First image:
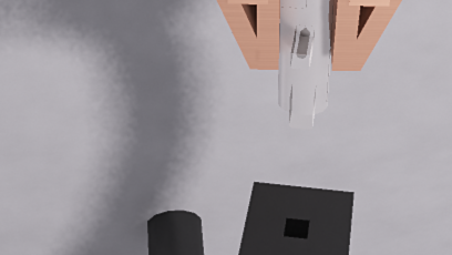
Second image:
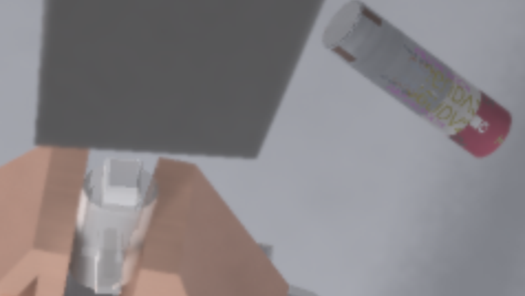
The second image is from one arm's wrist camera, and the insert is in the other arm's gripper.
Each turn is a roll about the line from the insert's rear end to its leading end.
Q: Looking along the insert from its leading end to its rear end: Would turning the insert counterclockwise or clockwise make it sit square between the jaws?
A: Clockwise

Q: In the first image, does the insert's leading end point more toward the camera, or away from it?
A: Away
